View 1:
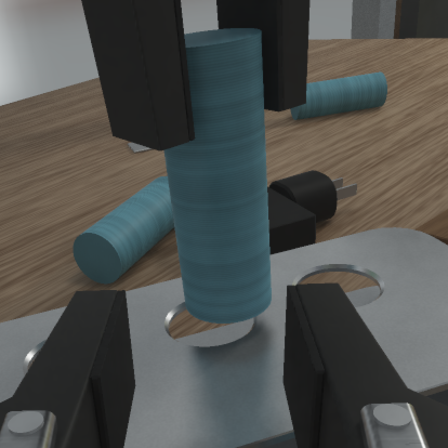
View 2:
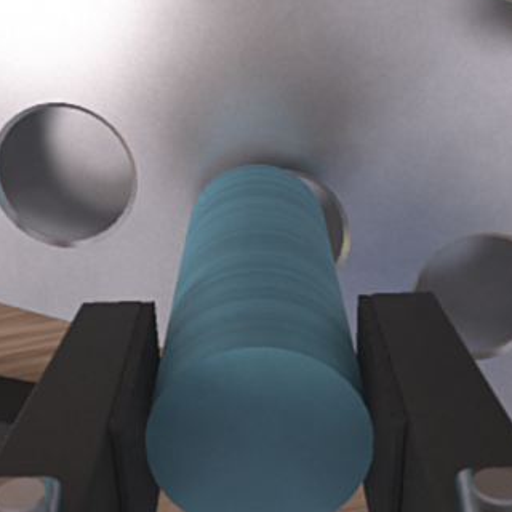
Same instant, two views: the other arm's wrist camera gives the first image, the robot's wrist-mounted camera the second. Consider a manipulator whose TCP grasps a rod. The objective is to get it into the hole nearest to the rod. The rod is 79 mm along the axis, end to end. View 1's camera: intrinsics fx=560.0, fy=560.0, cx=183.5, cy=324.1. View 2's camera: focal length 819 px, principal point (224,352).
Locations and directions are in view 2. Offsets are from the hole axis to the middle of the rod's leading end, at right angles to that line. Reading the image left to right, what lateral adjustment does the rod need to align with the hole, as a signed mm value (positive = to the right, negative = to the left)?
+4 mm
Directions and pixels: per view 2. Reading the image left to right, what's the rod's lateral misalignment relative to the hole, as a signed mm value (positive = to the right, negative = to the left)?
-4 mm
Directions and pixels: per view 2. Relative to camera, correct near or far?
Far
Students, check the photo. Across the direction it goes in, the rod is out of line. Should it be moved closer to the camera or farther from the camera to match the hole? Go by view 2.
Farther
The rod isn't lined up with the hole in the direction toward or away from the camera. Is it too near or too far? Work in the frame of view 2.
Too near
